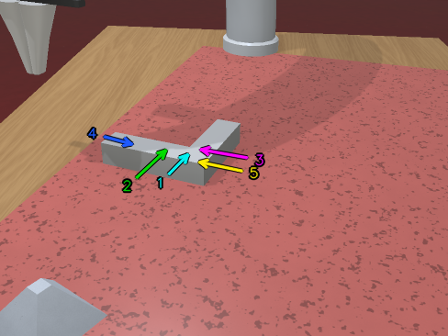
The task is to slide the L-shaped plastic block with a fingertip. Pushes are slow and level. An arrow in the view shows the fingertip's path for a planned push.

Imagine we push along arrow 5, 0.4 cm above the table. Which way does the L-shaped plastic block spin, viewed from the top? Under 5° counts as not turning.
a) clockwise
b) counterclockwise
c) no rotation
c
